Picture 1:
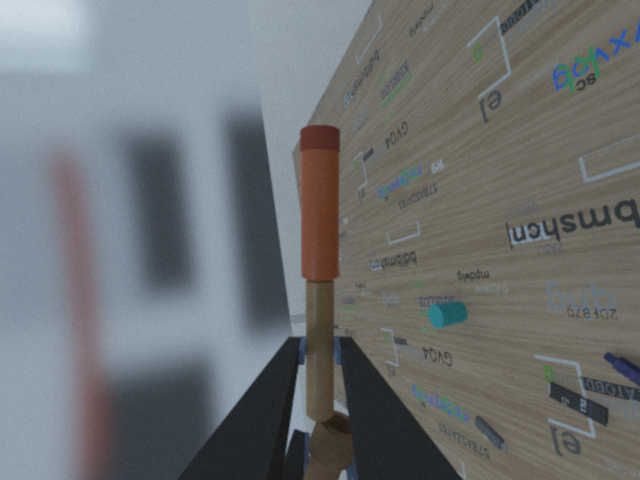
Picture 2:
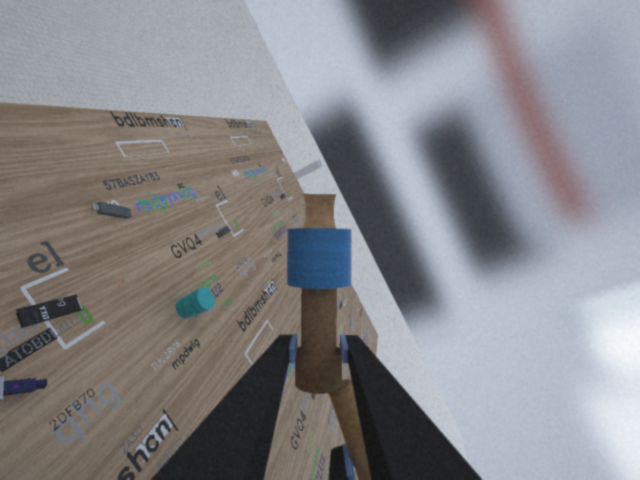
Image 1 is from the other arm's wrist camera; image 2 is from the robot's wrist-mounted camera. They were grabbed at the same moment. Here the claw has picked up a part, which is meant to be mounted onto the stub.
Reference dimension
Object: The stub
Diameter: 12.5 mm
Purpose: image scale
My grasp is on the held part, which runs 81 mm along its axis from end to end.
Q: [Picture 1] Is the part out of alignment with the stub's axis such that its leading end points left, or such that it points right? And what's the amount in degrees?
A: Right, 20°

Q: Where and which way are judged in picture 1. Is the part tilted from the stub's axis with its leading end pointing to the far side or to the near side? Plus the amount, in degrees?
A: Far side, 1°

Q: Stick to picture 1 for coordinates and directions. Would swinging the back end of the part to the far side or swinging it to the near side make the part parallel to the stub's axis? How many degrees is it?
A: Far side, 1°
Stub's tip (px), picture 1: (320, 416)
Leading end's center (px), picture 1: (340, 423)
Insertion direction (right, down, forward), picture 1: [0.00, -1.00, -0.06]
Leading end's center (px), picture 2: (318, 383)
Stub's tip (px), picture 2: (340, 384)
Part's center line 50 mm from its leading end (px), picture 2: (319, 269)
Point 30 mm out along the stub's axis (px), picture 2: (317, 319)
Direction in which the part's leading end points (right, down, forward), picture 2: [-0.01, 1.00, 0.00]
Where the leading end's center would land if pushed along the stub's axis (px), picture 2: (321, 391)
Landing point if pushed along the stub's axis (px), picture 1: (340, 416)

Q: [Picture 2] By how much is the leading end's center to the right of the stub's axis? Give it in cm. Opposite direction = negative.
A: -0.9

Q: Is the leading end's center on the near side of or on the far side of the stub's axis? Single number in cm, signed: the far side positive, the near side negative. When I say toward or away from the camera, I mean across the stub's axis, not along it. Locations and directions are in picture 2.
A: 0.1
